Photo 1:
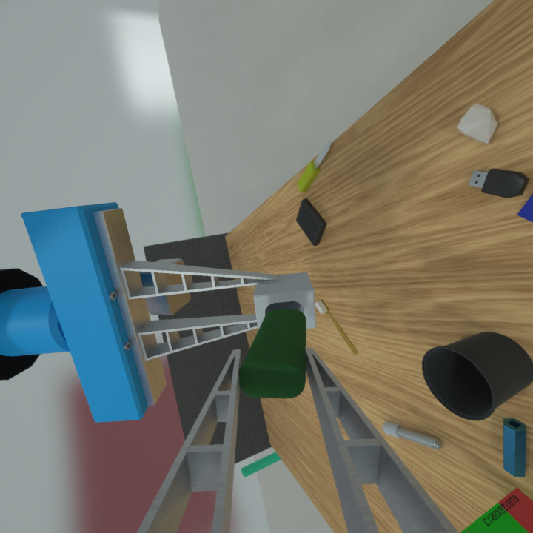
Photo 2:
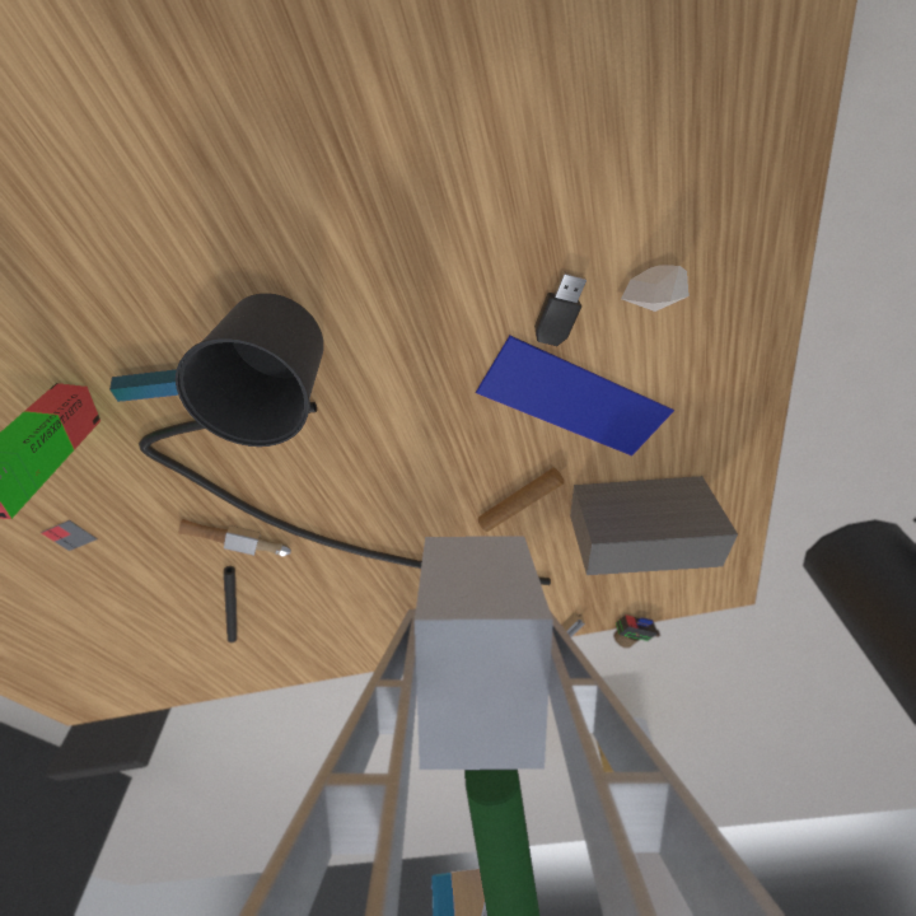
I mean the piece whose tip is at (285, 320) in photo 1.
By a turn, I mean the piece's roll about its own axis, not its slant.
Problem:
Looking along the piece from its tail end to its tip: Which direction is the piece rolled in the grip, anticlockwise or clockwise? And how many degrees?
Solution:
Anticlockwise, 3°
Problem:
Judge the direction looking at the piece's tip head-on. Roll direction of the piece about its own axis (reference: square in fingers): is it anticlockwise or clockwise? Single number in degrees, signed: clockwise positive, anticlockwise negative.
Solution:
3
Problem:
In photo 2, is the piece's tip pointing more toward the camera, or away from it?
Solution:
Toward
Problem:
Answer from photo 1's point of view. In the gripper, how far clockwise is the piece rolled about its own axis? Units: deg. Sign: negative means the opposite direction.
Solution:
-3
